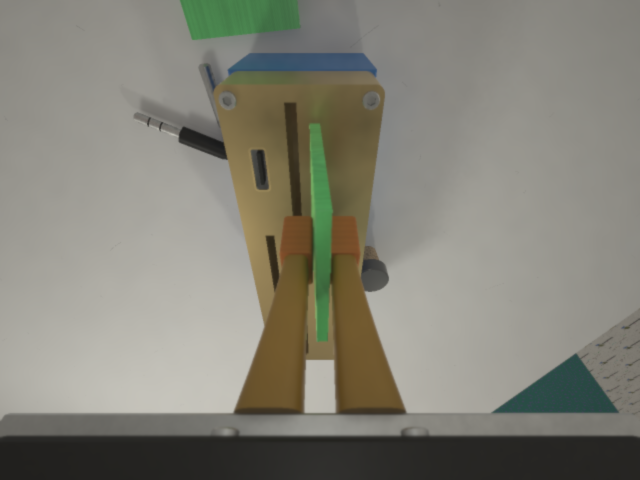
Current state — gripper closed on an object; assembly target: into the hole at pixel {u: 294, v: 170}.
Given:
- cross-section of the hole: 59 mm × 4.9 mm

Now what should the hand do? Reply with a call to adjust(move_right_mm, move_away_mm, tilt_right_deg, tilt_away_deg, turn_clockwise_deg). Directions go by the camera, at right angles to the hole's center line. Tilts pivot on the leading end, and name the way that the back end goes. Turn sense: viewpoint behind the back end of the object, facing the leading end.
adjust(-10.5, -5.6, -3, 0, 0)
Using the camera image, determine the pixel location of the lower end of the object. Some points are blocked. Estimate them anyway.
x=315, y=186
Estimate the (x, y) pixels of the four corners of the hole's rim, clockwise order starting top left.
x=284, y=102, x=296, y=102, x=302, y=221, x=292, y=221
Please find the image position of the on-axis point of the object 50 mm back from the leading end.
x=320, y=260
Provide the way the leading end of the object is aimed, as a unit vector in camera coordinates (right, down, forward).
[-0.05, -0.64, 0.76]
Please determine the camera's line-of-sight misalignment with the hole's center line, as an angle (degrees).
27°
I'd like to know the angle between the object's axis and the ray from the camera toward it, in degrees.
30°
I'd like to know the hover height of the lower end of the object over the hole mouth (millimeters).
3.3 mm
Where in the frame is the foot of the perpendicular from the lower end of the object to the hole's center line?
x=293, y=173
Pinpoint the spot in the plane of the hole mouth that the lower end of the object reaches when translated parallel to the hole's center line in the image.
x=315, y=183
